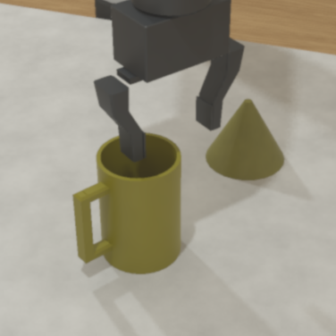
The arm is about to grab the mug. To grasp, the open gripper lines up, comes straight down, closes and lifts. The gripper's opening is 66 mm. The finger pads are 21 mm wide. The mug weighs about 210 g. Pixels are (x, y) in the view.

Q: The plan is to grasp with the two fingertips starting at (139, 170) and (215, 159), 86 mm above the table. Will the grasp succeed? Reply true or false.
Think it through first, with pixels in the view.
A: Way in: clear.
The fingers overlap it by 15 mm from their tips.
Width at the pads: 5 mm
Once gripped, the pads press on it about 10° from head-on.
Weight: about 210 g
Center of mass: (134, 211), 39 mm horizontally from the middle of where it's gripped
The pads can hold that.
Answer: true
